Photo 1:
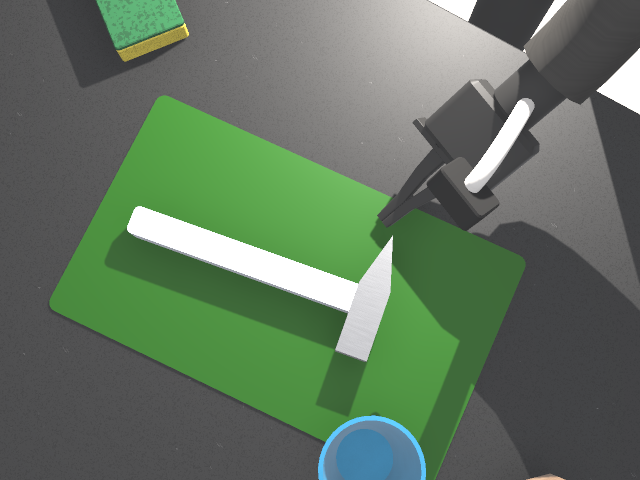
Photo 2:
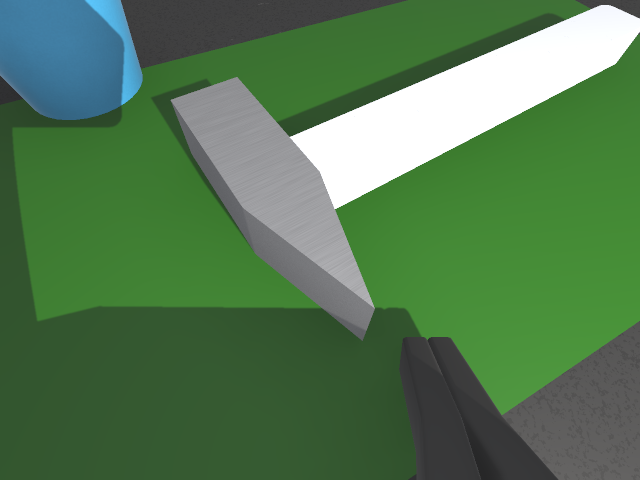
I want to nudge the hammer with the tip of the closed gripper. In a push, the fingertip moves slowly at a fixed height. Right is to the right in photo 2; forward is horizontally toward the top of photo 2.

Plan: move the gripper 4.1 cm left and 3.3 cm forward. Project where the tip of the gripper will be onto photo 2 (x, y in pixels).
[297, 259]

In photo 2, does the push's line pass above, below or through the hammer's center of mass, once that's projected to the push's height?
Below it

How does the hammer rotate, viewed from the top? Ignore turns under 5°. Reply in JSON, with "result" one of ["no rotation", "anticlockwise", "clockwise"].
{"result": "clockwise"}

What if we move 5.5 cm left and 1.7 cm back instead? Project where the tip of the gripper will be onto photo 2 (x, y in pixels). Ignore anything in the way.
[240, 414]

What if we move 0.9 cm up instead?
[432, 347]

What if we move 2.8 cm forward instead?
[412, 273]

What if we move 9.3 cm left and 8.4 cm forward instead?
[180, 156]
